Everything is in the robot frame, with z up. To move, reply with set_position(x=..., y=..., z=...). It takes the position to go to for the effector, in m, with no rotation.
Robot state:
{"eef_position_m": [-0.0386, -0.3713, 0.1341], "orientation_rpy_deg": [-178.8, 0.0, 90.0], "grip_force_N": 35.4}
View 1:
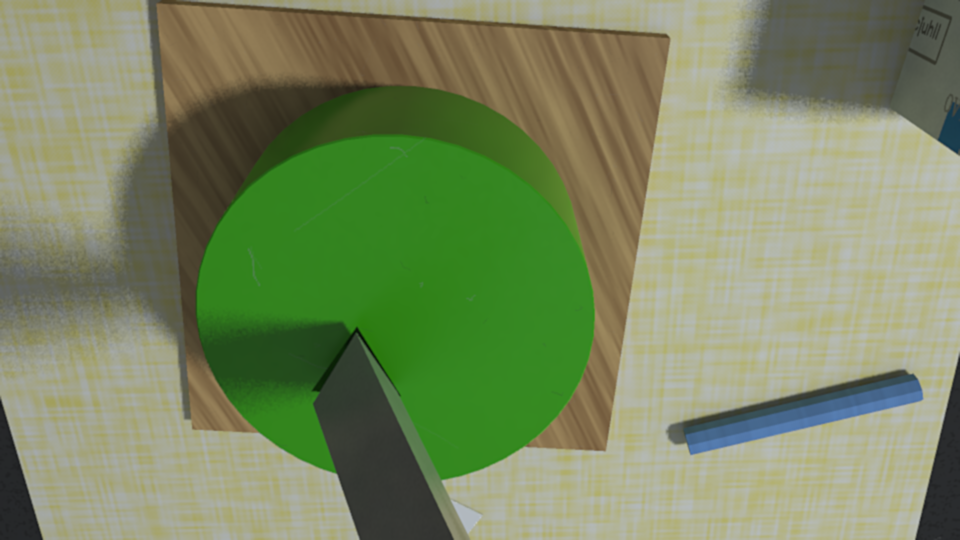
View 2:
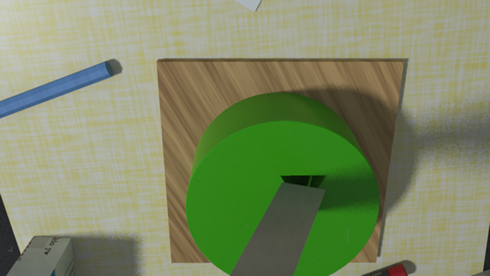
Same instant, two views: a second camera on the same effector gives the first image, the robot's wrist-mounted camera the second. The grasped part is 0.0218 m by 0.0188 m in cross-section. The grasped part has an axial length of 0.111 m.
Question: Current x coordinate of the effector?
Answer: -0.0386 m
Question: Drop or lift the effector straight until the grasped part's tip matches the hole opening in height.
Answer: set_position(x=-0.0386, y=-0.3713, z=0.1295)
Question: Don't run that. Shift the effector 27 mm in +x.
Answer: set_position(x=-0.0116, y=-0.3713, z=0.1341)
